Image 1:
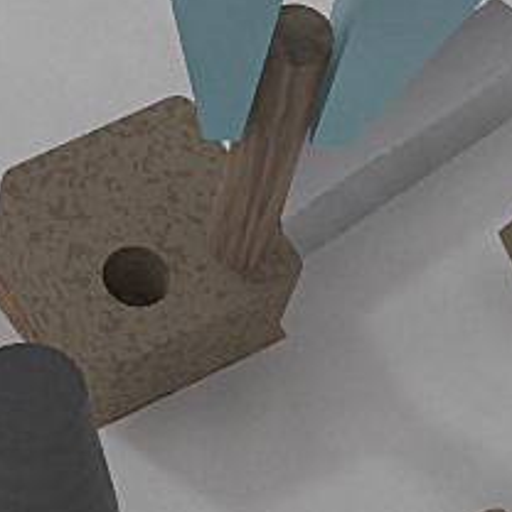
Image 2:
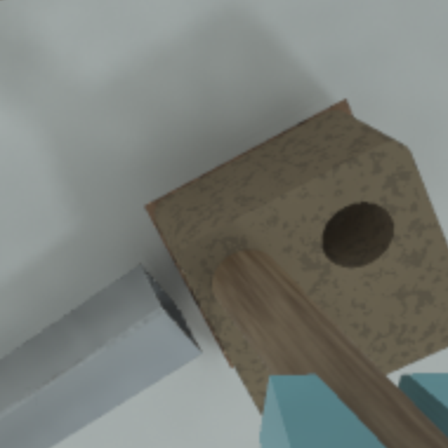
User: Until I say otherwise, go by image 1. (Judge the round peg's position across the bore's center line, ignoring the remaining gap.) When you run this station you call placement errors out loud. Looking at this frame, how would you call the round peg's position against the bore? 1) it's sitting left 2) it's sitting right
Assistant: 2
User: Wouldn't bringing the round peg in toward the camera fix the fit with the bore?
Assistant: Yes
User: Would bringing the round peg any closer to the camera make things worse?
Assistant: No
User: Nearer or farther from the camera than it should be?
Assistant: farther
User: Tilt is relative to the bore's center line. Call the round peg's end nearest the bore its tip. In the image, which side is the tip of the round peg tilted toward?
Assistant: Right
